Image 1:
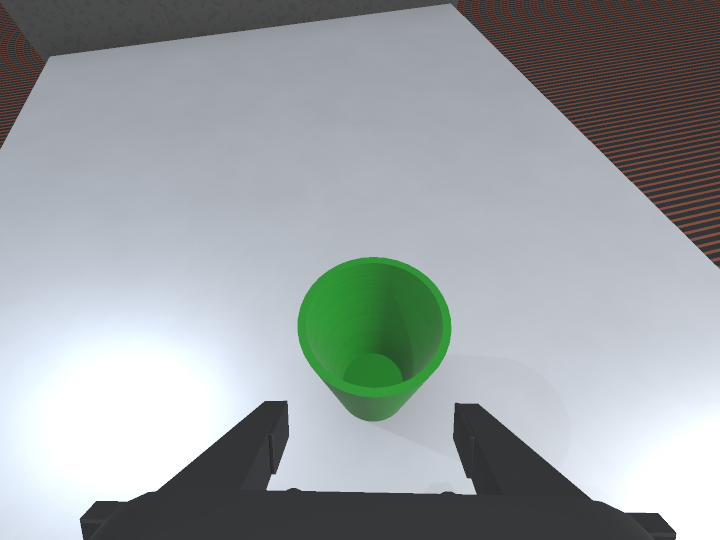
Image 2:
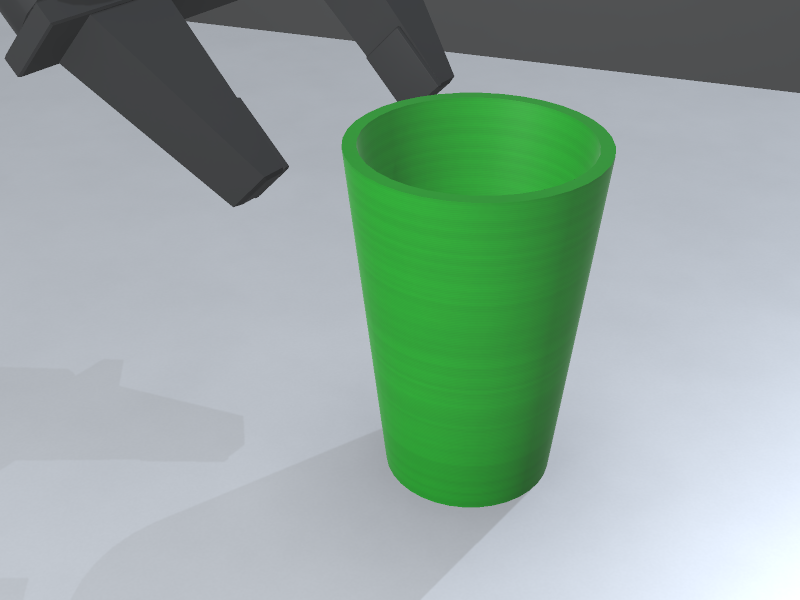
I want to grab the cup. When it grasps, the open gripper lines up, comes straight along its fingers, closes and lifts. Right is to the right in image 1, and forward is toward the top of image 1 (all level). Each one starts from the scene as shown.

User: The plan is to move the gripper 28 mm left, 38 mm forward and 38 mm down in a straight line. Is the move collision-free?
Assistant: No.

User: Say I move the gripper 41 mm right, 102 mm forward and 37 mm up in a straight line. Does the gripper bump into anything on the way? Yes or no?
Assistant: Yes

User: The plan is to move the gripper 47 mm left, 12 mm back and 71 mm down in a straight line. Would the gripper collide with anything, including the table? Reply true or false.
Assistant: false
